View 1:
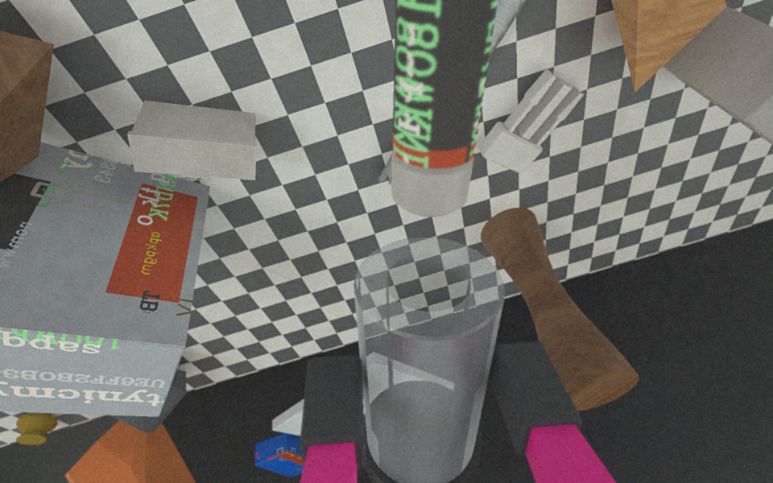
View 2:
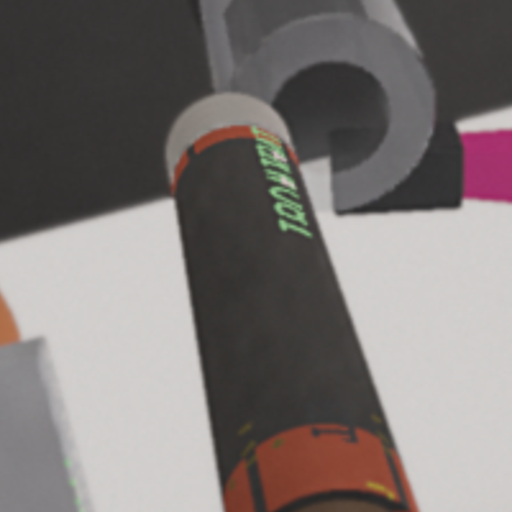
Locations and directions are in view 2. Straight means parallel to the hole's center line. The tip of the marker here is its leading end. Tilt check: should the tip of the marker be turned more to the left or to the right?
right

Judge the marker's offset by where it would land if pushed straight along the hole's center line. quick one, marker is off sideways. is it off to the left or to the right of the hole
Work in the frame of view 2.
to the left

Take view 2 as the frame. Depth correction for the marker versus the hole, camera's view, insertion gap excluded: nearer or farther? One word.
farther

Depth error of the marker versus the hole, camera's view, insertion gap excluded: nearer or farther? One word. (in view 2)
nearer

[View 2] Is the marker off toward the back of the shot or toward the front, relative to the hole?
Toward the front
